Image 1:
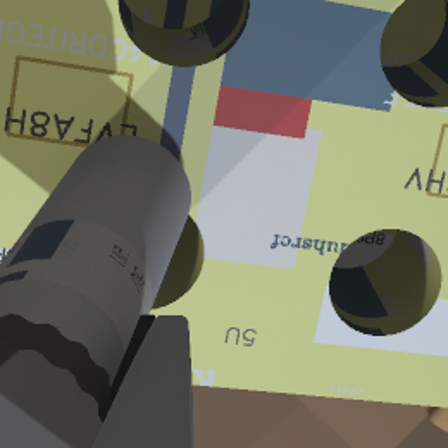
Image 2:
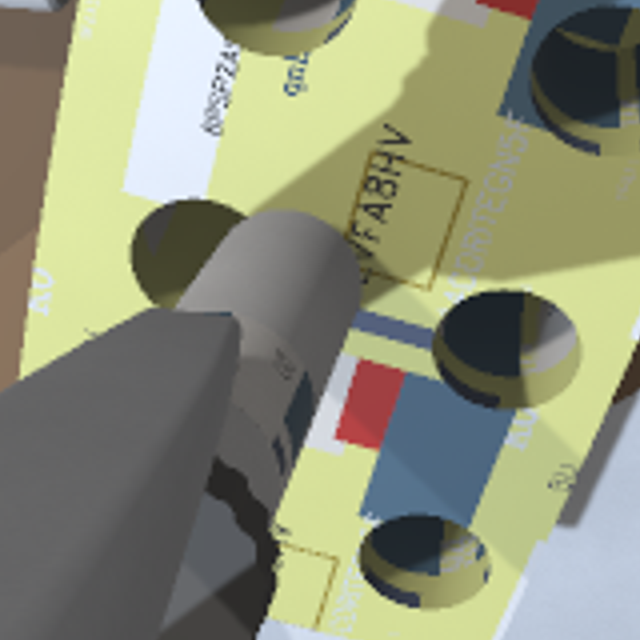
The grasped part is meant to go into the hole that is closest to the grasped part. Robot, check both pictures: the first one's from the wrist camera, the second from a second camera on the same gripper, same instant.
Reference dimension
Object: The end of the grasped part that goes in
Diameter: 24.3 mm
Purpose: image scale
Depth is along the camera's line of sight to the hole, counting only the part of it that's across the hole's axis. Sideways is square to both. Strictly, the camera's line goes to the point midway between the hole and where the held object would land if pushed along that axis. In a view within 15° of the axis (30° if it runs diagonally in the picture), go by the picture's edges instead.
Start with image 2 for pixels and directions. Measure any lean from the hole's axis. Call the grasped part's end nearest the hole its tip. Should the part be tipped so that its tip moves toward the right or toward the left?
Its tip should move toward the left.
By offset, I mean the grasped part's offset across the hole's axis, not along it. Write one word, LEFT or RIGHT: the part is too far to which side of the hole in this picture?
RIGHT
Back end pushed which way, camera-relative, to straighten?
Away from the camera.
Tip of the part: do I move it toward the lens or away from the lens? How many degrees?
Toward the lens, 11°
